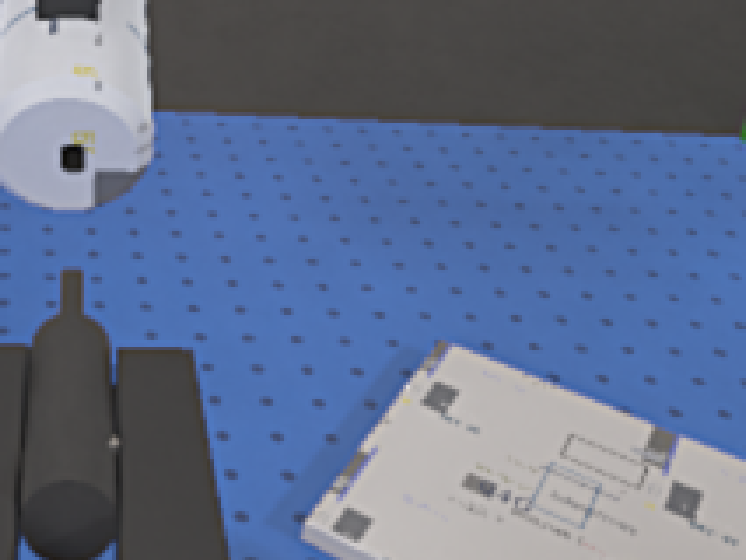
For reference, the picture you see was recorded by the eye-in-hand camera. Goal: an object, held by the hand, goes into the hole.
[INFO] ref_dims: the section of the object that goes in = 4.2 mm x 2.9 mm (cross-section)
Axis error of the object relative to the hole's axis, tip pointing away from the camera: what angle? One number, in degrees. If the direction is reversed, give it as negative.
8
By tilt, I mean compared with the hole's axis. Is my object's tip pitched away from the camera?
Yes.
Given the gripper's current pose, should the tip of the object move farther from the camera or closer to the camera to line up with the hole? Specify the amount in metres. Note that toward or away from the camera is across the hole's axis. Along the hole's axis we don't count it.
0.0033 m farther
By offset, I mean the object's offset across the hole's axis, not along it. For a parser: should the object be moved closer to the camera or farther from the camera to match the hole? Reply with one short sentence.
It should be moved farther from the camera.
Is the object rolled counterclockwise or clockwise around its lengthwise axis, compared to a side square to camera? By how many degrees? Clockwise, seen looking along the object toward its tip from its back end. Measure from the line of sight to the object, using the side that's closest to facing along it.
Hard to tell from this view: probably between 9° clockwise and 26° counterclockwise. I'd look again from closer, or from another side.
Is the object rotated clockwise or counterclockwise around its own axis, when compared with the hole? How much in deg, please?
Unclear from this view: probably between 30° clockwise and 5° counterclockwise. I'd look again from closer, or from another side.
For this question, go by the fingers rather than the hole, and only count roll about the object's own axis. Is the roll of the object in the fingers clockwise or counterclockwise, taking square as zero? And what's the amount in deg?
Hard to tell from this view: somewhere between 31° clockwise and 4° counterclockwise. A closer look or another angle would help.
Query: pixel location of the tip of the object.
[71, 280]
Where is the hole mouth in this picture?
[72, 158]
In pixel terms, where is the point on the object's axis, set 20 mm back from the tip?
[70, 394]
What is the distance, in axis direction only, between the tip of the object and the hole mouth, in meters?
0.0276
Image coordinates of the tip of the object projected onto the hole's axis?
[68, 300]
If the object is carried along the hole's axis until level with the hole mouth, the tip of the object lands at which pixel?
[75, 139]
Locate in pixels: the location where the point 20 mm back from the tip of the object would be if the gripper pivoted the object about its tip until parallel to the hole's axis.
[67, 413]
